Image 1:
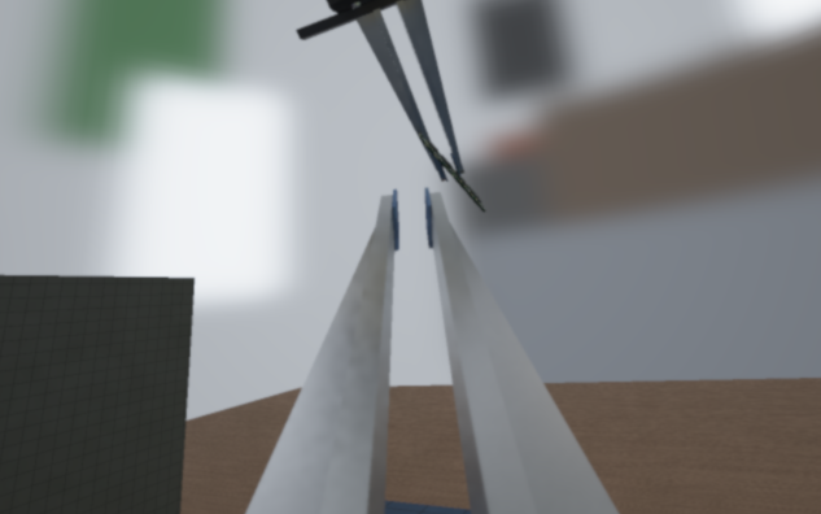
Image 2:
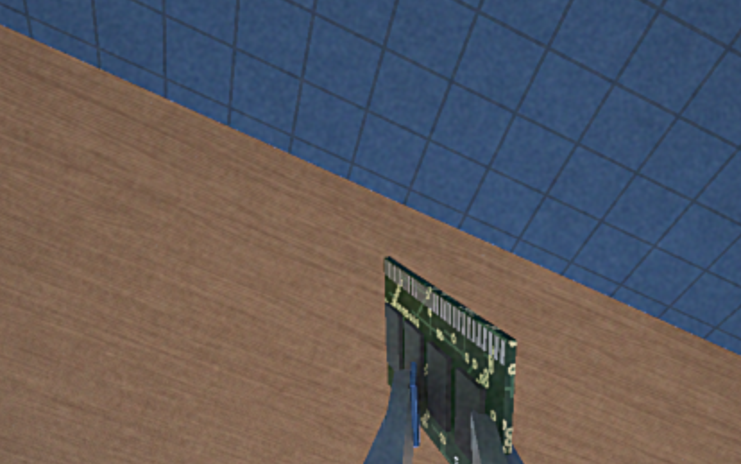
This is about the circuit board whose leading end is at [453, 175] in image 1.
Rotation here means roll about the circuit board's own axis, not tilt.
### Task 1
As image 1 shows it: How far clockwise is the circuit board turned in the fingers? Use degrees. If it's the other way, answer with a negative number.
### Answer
-19.7
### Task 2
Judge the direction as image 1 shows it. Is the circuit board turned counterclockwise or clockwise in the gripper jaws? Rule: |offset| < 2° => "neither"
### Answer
Counterclockwise
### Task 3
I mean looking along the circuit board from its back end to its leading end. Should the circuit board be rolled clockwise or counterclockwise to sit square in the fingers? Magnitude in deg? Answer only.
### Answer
Counterclockwise, 19.7°
